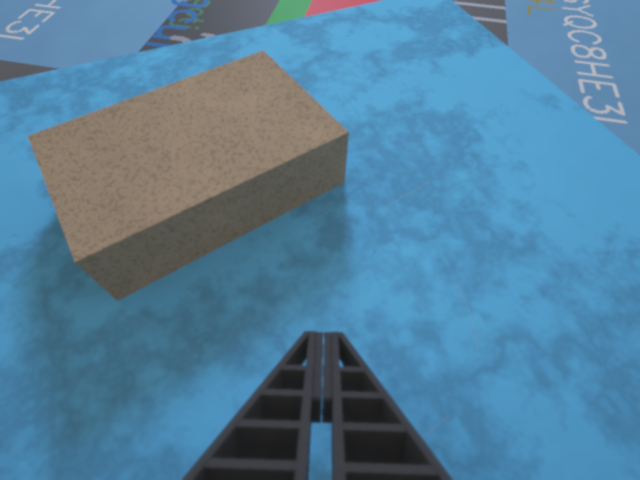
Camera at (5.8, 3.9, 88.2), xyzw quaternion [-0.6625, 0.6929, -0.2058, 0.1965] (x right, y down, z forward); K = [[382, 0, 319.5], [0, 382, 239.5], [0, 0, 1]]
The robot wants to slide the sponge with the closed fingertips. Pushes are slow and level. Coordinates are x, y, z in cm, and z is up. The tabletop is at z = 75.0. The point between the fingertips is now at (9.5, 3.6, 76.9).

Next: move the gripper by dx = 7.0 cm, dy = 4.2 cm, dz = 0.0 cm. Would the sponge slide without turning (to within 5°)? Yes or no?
Yes
